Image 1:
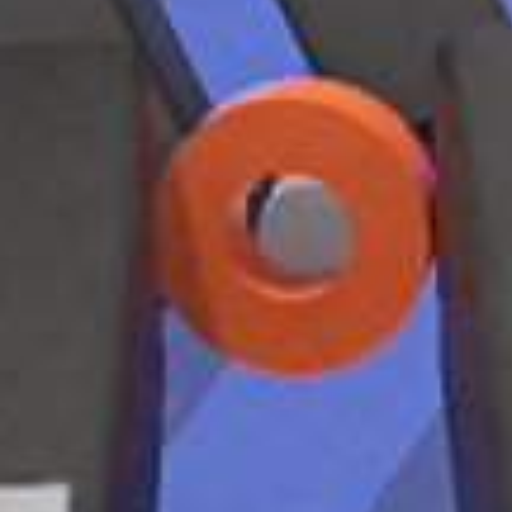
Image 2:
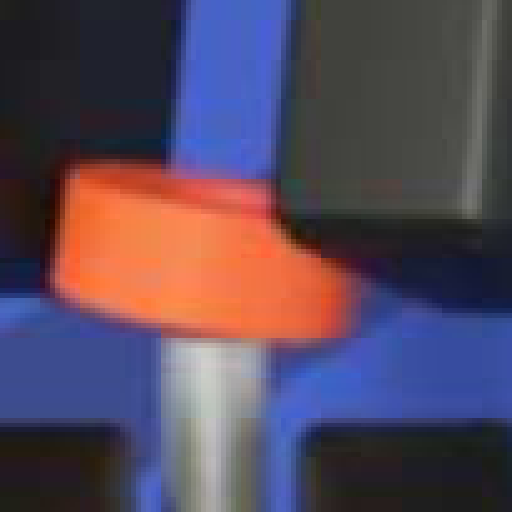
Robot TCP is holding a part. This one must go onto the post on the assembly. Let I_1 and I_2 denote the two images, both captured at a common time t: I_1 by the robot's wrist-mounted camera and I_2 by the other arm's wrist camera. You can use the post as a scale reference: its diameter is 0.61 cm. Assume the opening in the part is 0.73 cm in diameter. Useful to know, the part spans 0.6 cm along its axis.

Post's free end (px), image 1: (308, 235)
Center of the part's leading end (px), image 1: (306, 212)
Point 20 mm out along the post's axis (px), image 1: (292, 281)
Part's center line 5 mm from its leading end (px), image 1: (291, 231)
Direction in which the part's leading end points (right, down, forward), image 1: [0.16, -0.13, 0.98]
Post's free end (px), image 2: (215, 329)
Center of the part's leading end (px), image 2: (202, 309)
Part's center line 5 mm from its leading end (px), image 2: (217, 217)
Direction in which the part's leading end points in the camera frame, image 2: [-0.15, 0.97, 0.16]
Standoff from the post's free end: 1.4 mm
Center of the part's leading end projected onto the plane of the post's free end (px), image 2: (202, 335)
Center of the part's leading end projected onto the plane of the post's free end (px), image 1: (307, 209)
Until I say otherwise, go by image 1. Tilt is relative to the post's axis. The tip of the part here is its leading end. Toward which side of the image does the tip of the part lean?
Right
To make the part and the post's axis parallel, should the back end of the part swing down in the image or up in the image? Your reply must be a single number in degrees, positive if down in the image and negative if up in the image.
-6
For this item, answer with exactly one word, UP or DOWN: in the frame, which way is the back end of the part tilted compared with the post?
DOWN
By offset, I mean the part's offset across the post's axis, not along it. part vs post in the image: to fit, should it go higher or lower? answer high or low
low
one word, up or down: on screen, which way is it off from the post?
up
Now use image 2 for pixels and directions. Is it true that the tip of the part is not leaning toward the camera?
No
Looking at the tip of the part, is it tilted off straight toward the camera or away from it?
Toward
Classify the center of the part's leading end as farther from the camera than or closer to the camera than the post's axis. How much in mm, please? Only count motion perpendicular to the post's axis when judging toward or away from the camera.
Closer, 1.4 mm
